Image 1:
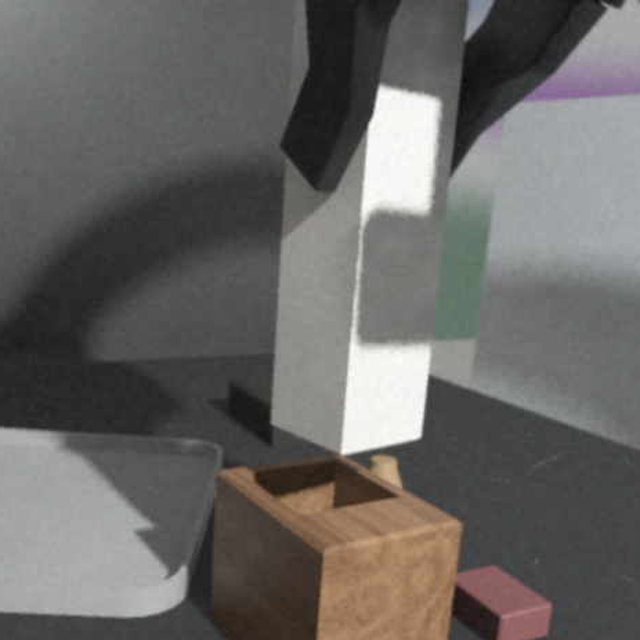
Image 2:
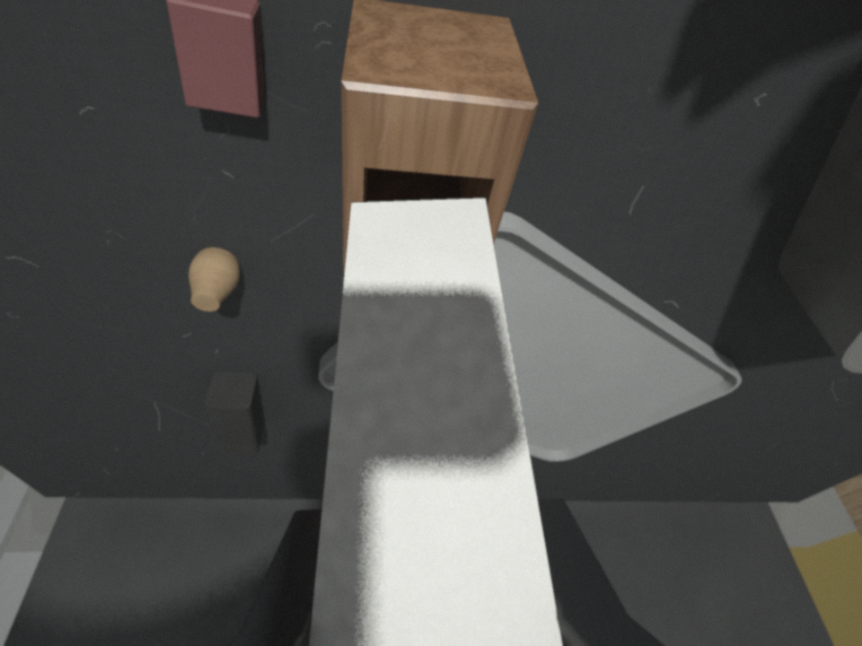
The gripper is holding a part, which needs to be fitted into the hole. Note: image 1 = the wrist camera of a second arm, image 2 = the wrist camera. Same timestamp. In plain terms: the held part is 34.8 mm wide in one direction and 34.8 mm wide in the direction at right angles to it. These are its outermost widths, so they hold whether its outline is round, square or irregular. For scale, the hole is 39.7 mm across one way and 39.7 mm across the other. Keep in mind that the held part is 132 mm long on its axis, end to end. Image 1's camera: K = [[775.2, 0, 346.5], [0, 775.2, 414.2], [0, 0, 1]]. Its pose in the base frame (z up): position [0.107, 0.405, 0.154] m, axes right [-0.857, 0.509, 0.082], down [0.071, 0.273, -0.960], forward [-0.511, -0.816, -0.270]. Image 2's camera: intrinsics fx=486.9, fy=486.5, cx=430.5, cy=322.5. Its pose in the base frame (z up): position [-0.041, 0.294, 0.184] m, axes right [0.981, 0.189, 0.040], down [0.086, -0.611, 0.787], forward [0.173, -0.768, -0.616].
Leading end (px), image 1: [345, 434]
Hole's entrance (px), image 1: [319, 484]
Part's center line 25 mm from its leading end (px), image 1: [351, 359]
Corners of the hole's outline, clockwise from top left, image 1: [241, 473], [336, 459], [400, 496], [299, 515]
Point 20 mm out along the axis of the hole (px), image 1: [324, 429]
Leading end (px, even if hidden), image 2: [420, 246]
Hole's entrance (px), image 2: [422, 224]
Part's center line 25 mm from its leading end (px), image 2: [422, 313]
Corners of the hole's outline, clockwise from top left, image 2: [363, 167], [494, 178], [469, 269], [361, 262]
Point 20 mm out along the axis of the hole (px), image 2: [424, 267]
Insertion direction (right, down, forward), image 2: [-0.04, -0.79, 0.62]
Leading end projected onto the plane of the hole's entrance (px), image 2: [418, 201]
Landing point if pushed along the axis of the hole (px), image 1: [340, 492]
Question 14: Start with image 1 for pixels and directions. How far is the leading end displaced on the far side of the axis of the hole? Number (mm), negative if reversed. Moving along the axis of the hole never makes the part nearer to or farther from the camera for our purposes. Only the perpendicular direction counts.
-6
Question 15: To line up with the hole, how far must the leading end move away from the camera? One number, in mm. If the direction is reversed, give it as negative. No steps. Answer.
6
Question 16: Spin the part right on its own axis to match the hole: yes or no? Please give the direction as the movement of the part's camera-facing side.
No
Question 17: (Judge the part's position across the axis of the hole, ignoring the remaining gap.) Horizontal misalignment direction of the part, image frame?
right
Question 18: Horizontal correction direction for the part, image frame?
left
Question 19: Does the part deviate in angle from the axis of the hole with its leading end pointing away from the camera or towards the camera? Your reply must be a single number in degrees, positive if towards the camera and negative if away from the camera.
0
